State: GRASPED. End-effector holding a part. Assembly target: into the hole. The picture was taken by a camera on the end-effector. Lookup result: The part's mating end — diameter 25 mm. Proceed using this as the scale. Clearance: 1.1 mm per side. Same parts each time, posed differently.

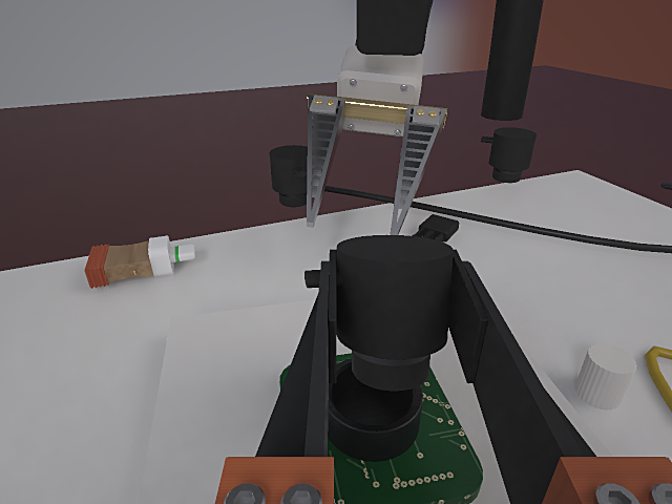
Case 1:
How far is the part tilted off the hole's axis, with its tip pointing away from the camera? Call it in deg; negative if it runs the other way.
-16
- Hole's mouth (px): [372, 389]
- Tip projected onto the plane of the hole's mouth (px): [388, 390]

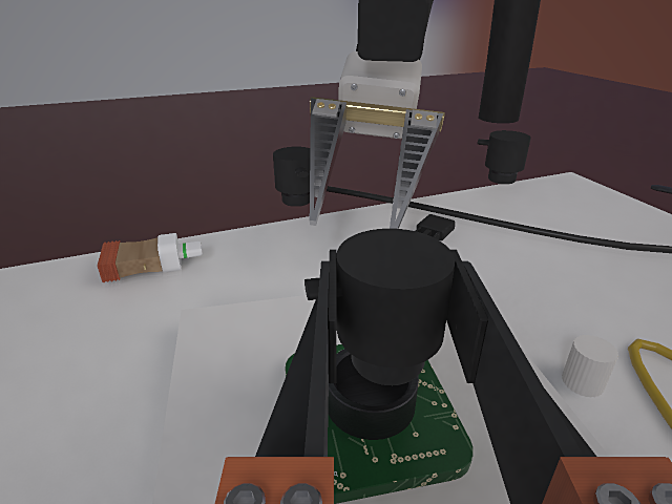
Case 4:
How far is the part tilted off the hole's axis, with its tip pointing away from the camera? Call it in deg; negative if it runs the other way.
0
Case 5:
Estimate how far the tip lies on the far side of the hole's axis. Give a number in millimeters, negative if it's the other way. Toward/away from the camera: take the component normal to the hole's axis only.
-3.2
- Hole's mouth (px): [371, 374]
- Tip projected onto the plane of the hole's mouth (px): [385, 382]
